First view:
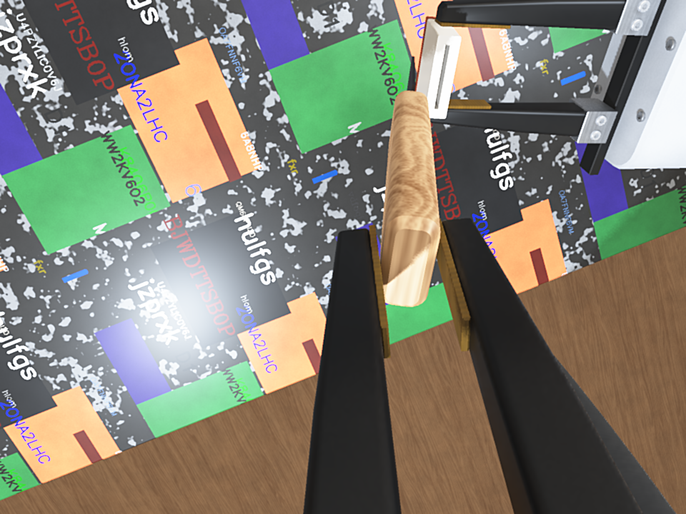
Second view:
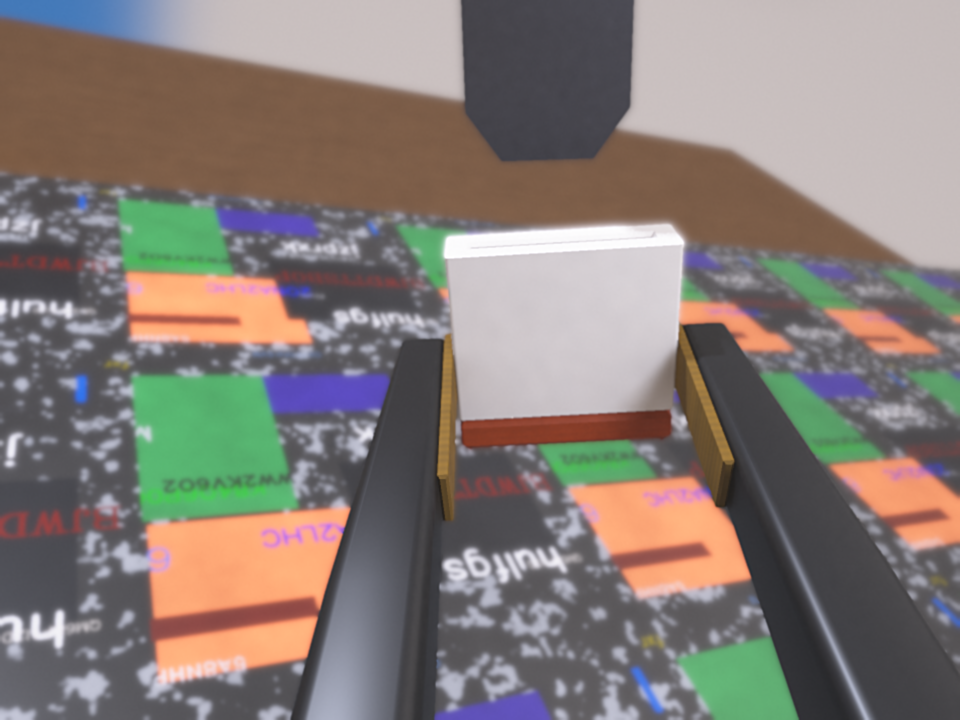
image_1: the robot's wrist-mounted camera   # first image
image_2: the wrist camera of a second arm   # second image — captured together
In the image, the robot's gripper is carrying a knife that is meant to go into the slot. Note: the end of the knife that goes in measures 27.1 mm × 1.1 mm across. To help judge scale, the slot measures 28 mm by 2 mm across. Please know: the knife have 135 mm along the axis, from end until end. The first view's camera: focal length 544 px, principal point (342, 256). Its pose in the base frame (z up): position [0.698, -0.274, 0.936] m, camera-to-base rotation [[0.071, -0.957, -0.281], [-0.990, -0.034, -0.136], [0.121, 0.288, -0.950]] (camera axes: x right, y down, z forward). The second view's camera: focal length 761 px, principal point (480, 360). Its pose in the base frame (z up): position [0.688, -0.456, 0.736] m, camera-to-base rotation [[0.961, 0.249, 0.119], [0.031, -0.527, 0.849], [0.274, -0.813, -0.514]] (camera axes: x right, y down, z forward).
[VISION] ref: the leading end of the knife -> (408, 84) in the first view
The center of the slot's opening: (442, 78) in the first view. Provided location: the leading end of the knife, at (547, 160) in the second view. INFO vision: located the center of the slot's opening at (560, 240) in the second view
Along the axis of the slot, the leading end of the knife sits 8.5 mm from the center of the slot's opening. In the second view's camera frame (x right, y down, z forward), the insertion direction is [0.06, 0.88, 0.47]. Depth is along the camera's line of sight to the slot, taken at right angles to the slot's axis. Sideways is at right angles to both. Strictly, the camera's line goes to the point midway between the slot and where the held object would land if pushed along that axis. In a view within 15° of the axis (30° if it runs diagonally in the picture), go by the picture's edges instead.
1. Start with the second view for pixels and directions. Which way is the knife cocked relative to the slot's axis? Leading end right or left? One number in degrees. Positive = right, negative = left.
-1
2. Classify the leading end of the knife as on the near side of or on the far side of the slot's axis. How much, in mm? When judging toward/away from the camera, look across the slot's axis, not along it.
15.7 mm to the far side
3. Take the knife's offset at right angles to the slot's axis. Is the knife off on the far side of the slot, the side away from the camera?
Yes
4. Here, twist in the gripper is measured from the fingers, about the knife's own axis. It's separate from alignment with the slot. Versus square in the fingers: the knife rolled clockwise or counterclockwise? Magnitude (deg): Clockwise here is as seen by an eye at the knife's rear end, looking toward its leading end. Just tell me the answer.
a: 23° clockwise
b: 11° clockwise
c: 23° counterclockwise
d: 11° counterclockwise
b
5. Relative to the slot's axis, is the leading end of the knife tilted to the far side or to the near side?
near side
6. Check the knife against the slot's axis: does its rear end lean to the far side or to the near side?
far side
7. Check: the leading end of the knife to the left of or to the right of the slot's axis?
left
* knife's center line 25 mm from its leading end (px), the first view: (408, 103)
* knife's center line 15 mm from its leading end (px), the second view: (547, 64)
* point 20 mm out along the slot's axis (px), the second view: (558, 105)
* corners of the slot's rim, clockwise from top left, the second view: (470, 243), (651, 232), (653, 236), (470, 247)
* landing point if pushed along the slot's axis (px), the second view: (548, 209)
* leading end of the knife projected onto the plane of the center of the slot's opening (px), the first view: (405, 78)
